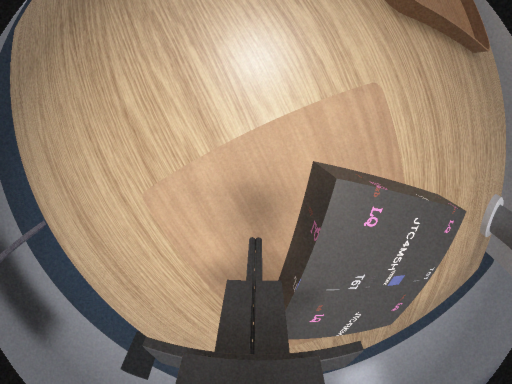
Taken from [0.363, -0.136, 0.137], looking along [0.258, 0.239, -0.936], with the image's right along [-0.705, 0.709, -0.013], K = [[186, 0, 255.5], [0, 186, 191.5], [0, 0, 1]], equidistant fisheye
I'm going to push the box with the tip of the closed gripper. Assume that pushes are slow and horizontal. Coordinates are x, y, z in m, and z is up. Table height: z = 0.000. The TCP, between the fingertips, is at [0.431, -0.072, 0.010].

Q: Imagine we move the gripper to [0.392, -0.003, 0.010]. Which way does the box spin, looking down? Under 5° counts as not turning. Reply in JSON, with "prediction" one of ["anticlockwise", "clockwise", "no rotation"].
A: {"prediction": "no rotation"}

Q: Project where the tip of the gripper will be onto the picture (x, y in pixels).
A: [335, 258]

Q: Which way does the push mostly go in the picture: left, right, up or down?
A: right
